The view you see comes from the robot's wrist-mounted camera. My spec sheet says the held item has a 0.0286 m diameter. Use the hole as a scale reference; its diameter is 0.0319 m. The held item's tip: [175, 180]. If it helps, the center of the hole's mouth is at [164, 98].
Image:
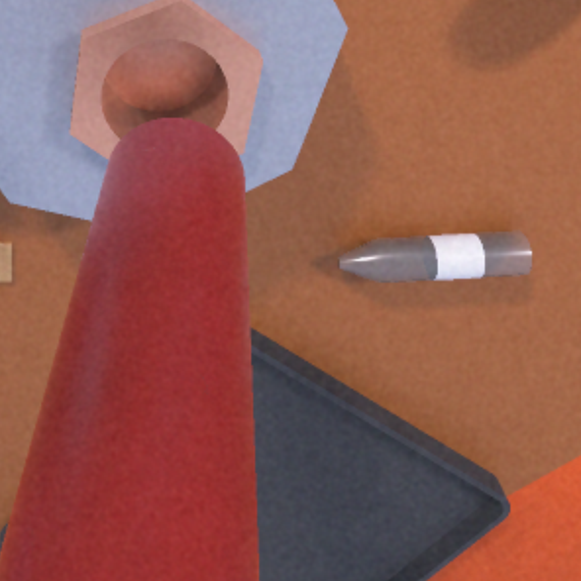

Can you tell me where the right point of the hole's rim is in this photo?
[228, 89]
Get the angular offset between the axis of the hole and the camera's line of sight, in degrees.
26°
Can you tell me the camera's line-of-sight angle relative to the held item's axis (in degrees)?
30°
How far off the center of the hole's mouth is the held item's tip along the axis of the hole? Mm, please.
39.5 mm
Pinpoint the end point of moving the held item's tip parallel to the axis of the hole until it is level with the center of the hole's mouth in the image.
[163, 98]
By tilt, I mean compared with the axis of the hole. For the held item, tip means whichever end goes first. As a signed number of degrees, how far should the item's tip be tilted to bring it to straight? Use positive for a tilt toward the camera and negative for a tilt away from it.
+2°
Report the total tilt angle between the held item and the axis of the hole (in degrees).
8°
